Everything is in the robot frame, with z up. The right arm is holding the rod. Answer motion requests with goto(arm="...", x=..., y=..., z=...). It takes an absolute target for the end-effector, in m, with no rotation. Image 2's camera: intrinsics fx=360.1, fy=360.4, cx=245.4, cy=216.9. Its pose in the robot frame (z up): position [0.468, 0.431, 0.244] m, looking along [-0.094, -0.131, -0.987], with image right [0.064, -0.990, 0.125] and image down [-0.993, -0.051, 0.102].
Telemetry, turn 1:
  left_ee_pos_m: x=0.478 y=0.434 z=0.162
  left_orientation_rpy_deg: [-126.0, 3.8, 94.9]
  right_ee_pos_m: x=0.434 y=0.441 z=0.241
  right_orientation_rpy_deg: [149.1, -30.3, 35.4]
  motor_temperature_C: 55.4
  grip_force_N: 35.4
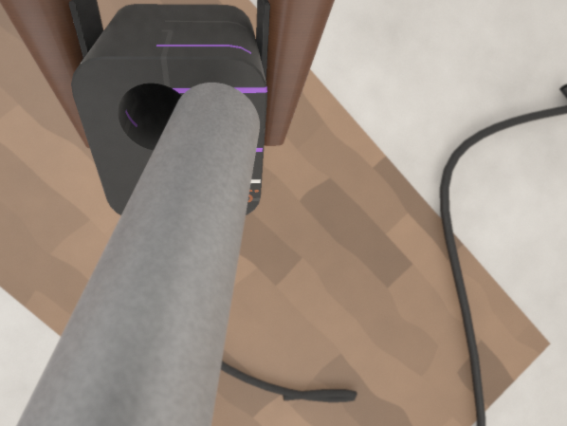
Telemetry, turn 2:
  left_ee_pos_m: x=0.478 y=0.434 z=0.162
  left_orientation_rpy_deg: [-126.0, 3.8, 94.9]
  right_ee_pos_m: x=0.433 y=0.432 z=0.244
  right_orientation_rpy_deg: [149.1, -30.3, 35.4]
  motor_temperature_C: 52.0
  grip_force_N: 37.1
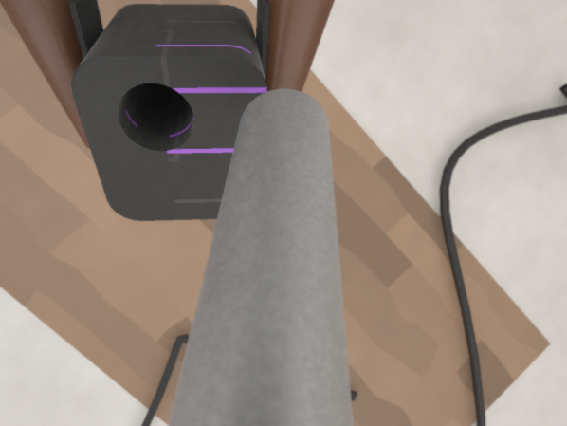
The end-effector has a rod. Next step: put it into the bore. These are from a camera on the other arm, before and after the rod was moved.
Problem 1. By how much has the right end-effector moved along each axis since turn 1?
x=-0.001 y=-0.009 z=0.003
